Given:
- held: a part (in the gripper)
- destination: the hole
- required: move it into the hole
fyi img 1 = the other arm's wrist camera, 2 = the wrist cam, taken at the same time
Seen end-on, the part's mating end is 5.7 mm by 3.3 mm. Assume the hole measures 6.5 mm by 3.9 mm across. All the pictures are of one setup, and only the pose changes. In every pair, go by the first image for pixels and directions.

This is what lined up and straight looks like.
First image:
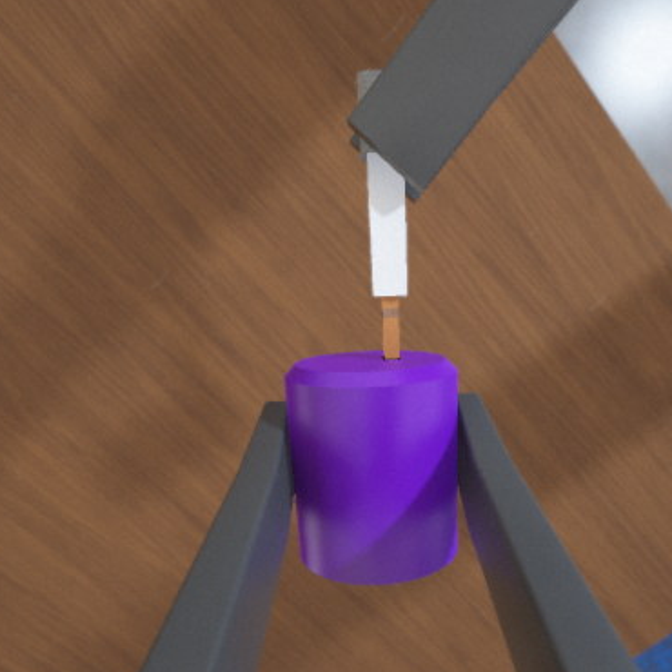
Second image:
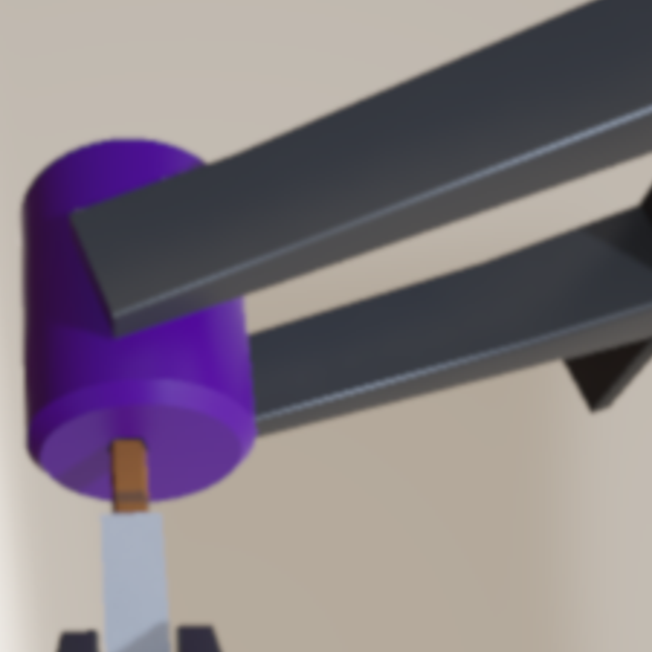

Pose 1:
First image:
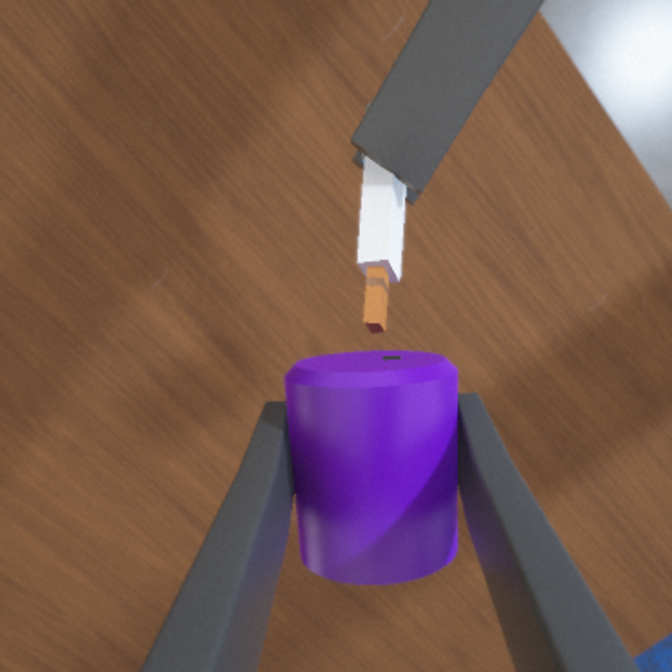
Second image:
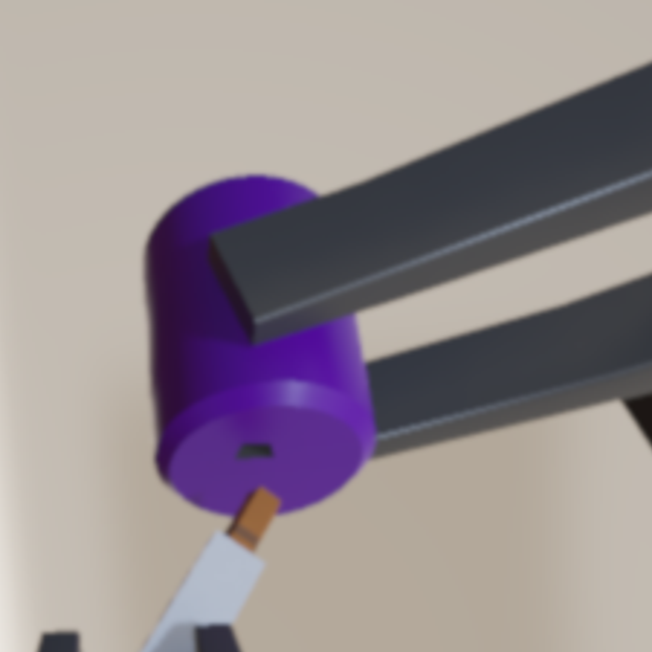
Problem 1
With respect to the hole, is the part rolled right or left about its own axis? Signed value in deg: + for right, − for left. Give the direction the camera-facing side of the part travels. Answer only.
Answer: -19
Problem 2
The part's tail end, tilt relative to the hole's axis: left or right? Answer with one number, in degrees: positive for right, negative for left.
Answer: +6
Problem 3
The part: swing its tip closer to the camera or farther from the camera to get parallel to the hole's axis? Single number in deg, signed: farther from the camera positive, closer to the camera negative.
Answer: +31
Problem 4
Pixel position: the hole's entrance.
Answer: (391, 357)
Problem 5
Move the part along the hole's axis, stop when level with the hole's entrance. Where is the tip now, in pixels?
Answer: (376, 359)
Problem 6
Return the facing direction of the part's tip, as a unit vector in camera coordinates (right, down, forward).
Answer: [-0.06, 0.97, -0.23]

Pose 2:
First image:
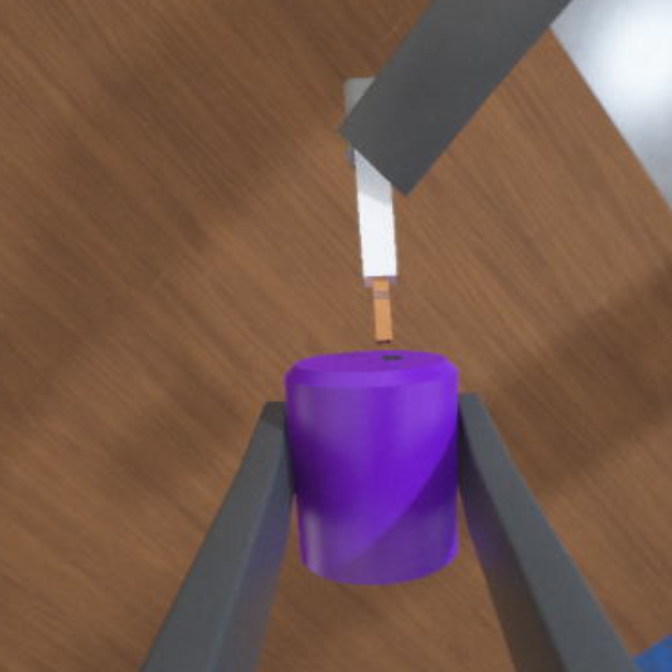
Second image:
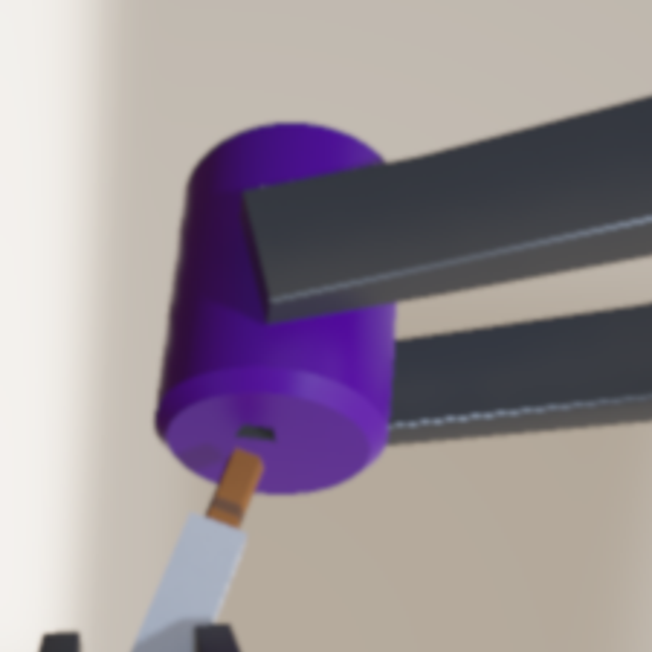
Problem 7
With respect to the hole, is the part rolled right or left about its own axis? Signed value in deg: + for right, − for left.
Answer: 0
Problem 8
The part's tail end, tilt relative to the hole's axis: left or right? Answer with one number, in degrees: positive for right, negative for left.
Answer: -2
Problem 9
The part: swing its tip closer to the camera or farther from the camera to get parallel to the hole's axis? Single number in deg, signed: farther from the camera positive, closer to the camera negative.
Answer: +15
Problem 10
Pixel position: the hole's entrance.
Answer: (391, 357)
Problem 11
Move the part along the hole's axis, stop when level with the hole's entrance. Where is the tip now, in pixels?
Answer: (385, 357)
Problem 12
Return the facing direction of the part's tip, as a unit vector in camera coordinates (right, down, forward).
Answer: [0.07, 1.00, 0.05]

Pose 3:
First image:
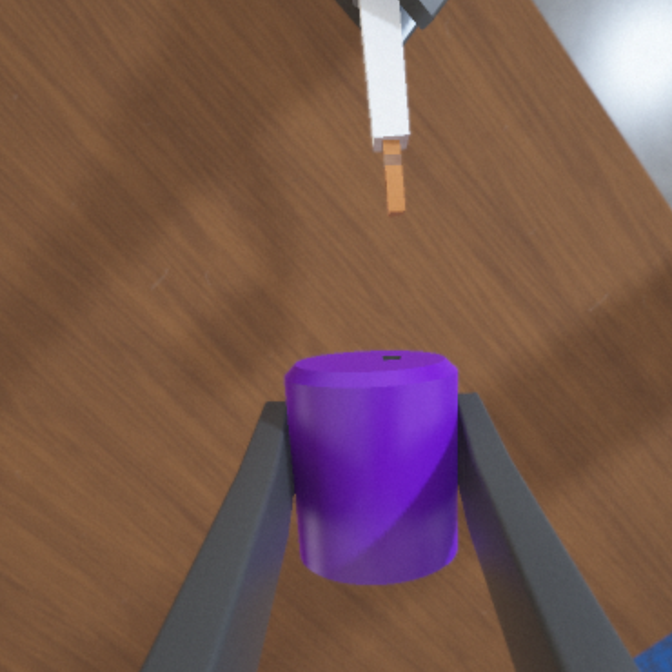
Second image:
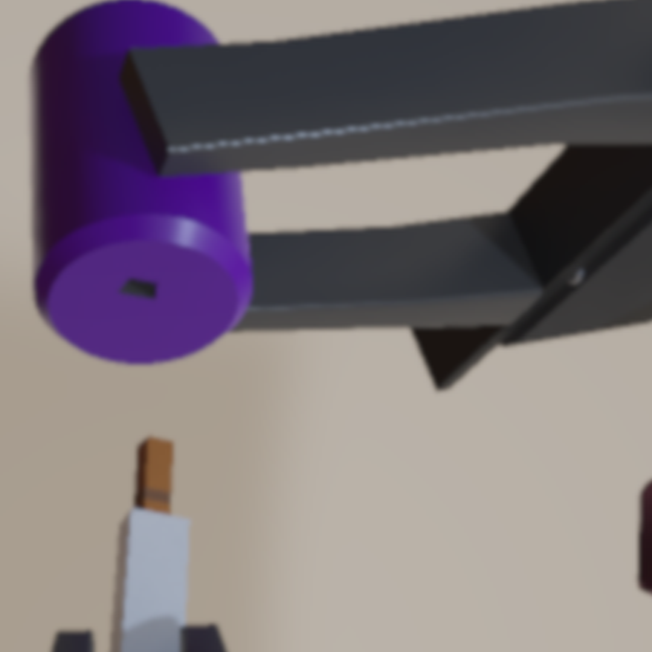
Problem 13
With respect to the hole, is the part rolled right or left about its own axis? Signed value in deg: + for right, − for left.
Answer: 0
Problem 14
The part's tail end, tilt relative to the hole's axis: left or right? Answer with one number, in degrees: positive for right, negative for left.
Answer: -3
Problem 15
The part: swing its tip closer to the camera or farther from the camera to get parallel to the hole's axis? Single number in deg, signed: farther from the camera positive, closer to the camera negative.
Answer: +5
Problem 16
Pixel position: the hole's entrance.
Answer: (391, 357)
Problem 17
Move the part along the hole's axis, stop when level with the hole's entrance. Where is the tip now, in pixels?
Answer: (401, 357)
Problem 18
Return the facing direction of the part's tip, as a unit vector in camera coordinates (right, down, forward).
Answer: [0.09, 0.97, 0.21]

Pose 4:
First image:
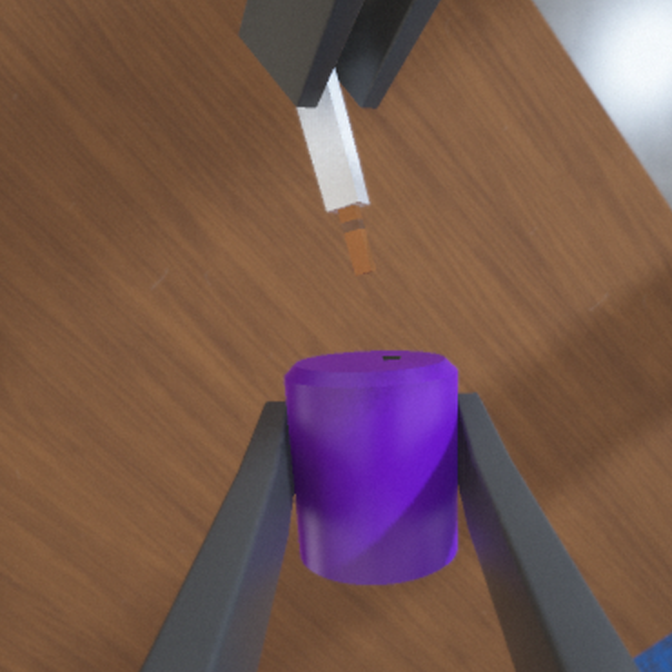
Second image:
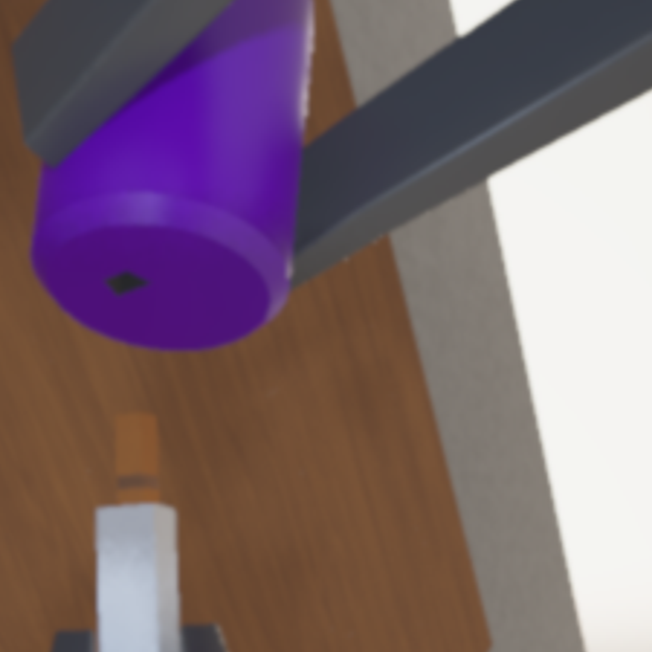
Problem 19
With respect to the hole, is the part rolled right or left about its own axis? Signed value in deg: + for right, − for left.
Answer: -14
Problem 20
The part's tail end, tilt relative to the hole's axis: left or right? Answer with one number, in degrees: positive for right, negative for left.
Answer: -13
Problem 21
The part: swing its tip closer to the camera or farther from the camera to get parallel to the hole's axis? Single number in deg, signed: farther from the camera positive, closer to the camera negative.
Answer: +1
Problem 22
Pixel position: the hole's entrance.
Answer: (391, 357)
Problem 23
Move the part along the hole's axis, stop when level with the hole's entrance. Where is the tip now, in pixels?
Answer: (370, 358)
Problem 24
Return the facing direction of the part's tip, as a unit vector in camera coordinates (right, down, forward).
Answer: [0.26, 0.93, 0.28]

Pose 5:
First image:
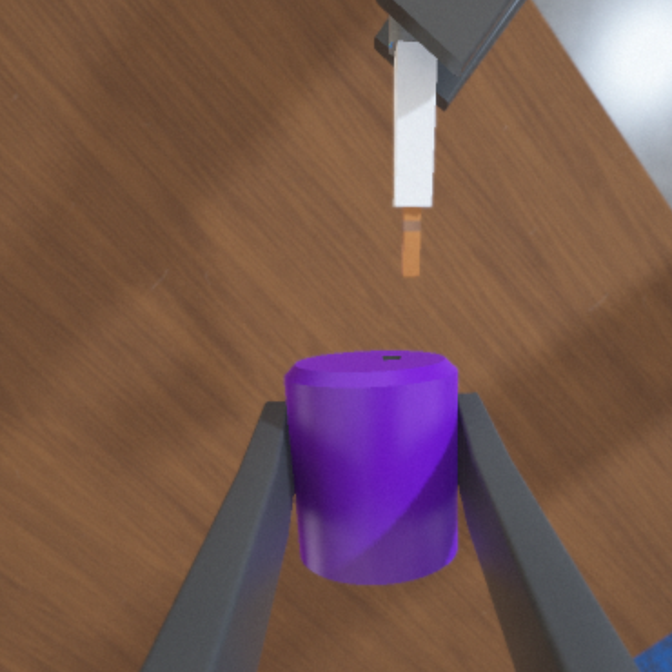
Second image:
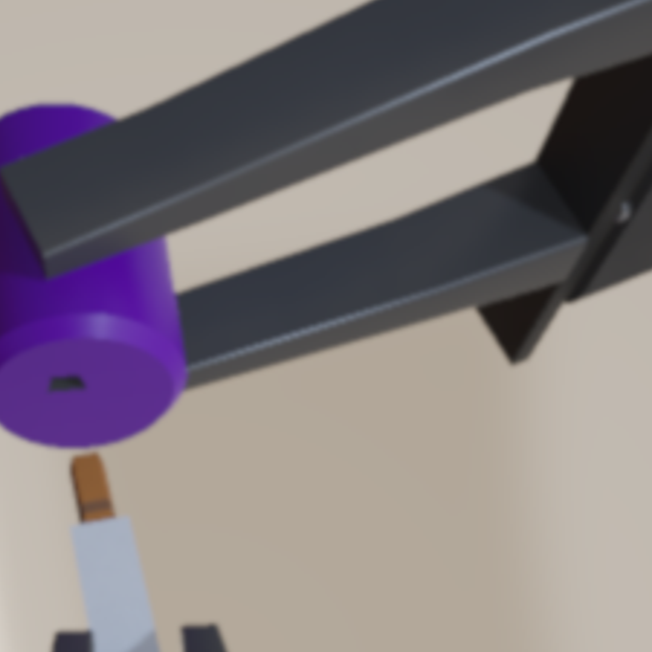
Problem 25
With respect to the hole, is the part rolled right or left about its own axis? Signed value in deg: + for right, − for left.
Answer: 0
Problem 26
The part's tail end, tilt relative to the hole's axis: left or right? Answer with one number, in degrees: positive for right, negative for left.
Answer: +3
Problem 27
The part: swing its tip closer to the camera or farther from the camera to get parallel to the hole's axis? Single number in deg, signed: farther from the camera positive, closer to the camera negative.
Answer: -5
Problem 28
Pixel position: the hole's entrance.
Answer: (391, 357)
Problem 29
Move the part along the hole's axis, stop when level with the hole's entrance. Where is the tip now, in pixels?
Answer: (412, 358)
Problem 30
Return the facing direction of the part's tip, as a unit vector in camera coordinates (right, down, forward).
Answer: [-0.01, 0.93, 0.38]
